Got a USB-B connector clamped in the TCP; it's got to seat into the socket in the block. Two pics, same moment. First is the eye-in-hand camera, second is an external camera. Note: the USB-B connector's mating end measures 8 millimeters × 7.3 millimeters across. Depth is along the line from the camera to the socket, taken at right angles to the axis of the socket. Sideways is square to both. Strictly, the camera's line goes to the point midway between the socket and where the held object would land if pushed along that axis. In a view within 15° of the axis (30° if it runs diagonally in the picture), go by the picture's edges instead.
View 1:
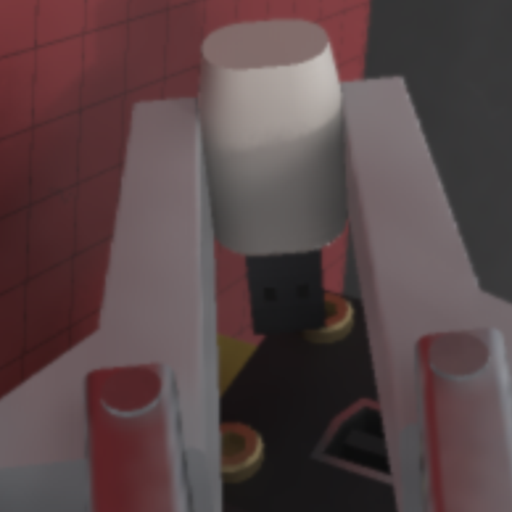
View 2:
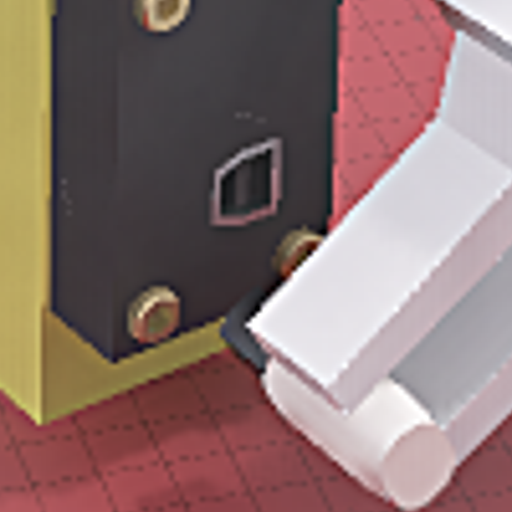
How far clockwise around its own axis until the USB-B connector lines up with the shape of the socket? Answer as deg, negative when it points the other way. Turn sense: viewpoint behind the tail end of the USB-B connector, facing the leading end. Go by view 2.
30.8

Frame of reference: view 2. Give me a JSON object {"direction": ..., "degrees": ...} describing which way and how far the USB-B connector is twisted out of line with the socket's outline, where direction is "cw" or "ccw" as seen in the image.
{"direction": "ccw", "degrees": 30.8}

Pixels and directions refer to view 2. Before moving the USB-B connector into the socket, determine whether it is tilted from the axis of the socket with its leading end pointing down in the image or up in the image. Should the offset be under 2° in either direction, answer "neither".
neither

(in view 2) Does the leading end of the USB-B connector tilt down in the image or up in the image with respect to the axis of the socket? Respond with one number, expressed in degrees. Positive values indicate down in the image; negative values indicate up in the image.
-0.9

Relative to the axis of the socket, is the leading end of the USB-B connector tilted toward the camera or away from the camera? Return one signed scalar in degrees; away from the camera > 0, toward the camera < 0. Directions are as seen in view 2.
0.6

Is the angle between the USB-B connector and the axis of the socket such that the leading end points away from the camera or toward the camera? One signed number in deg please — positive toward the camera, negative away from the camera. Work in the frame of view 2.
-0.6

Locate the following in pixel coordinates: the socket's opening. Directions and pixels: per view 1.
[375, 439]

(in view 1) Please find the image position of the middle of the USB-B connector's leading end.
[288, 311]

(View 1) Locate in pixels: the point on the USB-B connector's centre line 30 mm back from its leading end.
[268, 80]

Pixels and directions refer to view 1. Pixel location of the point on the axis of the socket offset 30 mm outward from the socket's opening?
[362, 216]

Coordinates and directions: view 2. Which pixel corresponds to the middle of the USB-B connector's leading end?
[246, 322]

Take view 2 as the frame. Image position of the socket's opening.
[246, 186]

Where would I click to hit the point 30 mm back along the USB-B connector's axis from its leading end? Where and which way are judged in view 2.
[395, 447]

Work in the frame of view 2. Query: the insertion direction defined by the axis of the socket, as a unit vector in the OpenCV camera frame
[-0.62, -0.35, 0.70]

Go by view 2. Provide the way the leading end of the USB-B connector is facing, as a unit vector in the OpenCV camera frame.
[-0.60, -0.36, 0.71]

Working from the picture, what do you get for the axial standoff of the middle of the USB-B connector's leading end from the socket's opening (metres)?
0.0088 m

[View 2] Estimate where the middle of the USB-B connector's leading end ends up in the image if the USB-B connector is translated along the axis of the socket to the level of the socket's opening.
[204, 288]

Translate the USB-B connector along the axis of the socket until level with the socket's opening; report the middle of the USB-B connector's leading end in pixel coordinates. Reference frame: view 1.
[293, 370]
